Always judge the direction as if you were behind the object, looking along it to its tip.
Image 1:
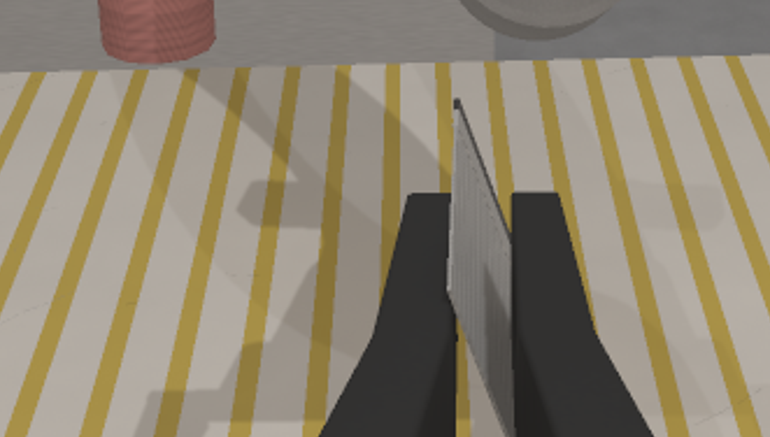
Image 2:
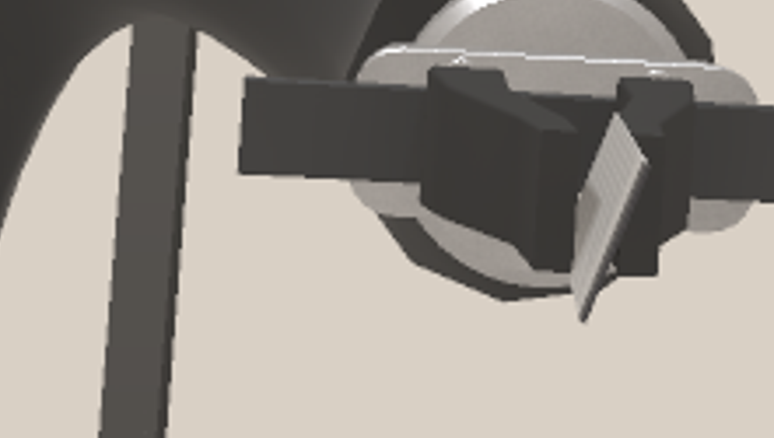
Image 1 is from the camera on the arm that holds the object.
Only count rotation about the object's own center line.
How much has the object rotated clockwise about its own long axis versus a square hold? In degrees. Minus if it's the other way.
-19
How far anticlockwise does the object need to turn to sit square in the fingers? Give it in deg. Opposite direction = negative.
-19
